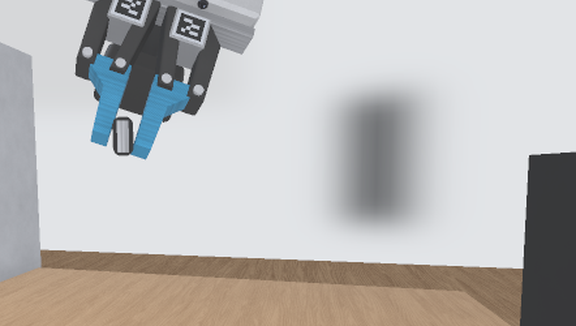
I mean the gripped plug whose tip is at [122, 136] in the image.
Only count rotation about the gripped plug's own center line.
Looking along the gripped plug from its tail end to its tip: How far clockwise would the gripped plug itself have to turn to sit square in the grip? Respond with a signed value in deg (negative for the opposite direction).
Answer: -19.5
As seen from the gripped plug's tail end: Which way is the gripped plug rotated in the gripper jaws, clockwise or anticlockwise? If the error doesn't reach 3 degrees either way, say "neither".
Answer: clockwise
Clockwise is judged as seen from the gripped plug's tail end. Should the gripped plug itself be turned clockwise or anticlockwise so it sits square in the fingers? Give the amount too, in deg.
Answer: anticlockwise, 19.5 degrees
